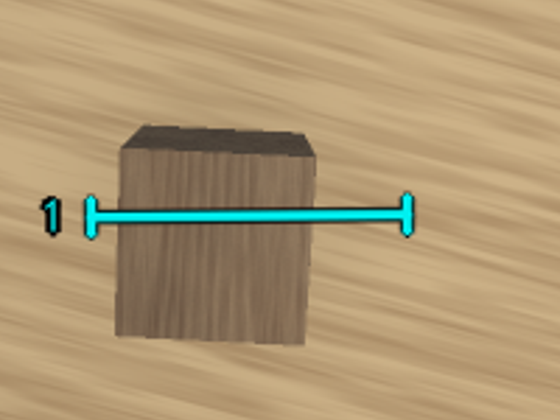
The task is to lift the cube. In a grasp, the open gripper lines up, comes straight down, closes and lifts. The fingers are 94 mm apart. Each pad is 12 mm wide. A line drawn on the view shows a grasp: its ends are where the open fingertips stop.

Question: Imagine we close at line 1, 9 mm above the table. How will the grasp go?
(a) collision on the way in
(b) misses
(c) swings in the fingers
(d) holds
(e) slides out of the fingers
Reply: d
